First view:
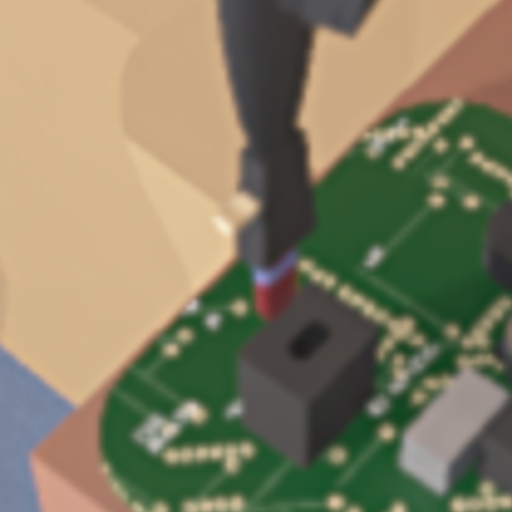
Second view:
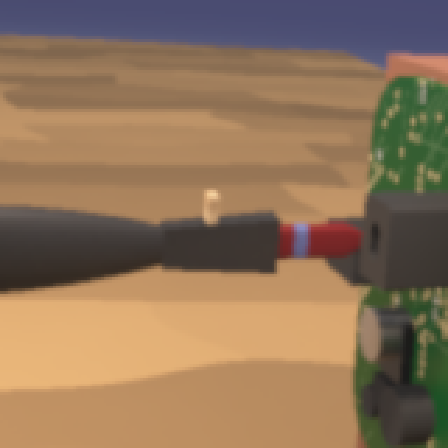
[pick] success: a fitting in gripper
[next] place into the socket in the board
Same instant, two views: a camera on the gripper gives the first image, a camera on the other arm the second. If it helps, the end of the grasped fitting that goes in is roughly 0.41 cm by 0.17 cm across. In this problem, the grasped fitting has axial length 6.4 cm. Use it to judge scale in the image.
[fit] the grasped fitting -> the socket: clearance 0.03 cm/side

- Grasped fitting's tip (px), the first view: (276, 311)
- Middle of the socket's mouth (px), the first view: (309, 340)
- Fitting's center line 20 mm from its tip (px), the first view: (274, 161)
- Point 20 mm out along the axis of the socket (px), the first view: (311, 194)
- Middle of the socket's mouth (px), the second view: (374, 241)
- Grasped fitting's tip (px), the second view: (359, 239)
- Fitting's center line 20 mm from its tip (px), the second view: (184, 244)
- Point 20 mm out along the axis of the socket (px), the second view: (205, 247)
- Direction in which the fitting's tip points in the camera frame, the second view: [0.93, -0.03, 0.38]
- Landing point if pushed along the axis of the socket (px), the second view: (384, 239)
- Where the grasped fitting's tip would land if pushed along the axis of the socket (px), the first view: (276, 331)

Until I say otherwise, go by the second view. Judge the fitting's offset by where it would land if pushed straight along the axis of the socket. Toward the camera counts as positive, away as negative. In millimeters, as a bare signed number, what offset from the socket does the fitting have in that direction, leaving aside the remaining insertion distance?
2.9

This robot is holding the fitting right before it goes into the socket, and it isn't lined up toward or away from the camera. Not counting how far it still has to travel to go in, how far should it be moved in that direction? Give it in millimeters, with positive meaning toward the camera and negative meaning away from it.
-2.9 mm

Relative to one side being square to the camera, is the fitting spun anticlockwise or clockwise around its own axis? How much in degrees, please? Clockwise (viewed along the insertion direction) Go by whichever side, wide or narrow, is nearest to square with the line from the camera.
Can't tell exactly from this view: somewhere between 45.0° clockwise and 8.0° clockwise. A closer look or another angle would help.
